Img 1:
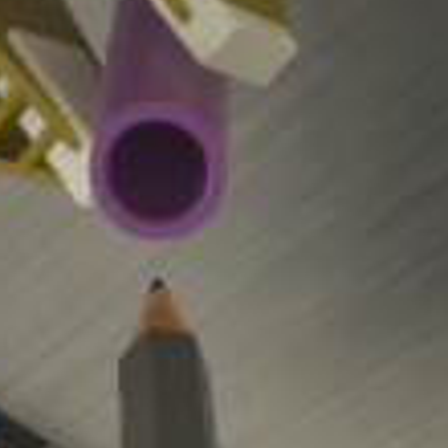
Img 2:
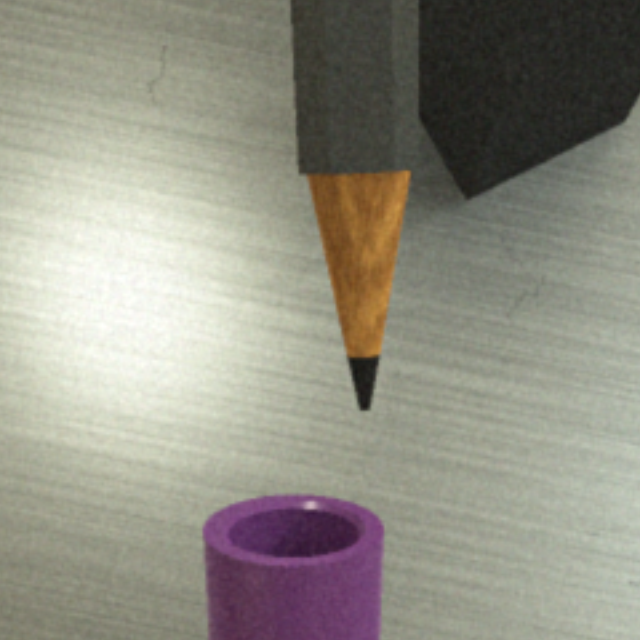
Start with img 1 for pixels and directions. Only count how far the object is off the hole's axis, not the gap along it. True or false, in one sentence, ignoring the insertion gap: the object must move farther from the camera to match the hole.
False, it must not move farther from the camera.
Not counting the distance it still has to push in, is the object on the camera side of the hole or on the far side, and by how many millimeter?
On the far side, 9.3 mm.
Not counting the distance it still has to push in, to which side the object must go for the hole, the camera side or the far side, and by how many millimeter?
To the camera side, 9.3 mm.
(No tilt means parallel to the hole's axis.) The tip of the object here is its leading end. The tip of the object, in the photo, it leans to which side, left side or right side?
left
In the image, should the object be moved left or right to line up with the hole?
Left
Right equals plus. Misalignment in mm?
0.9 mm
